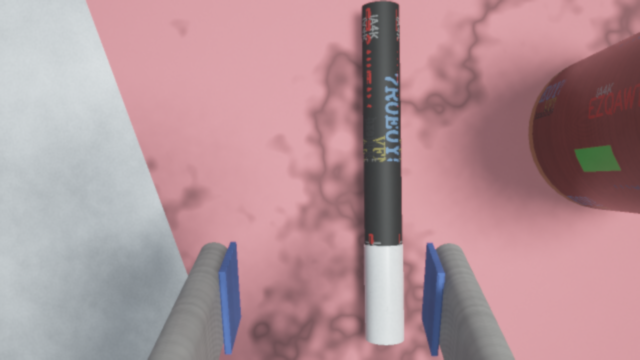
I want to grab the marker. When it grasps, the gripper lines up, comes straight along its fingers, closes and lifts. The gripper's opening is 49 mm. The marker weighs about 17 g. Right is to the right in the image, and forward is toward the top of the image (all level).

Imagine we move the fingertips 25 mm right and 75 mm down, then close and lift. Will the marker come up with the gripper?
No.
